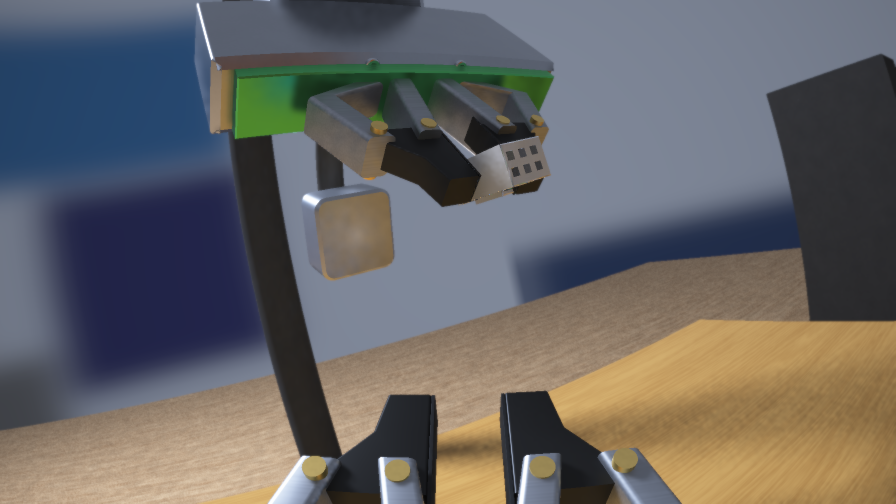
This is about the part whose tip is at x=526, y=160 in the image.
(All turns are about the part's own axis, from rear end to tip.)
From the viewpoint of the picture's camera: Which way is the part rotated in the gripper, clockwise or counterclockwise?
Counterclockwise
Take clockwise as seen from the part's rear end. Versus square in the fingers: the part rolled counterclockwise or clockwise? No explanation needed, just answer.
Clockwise
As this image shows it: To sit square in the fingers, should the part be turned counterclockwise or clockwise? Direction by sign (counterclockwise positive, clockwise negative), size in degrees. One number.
-7
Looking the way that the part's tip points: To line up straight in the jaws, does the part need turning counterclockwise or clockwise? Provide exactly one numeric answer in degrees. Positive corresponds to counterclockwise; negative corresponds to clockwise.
+7
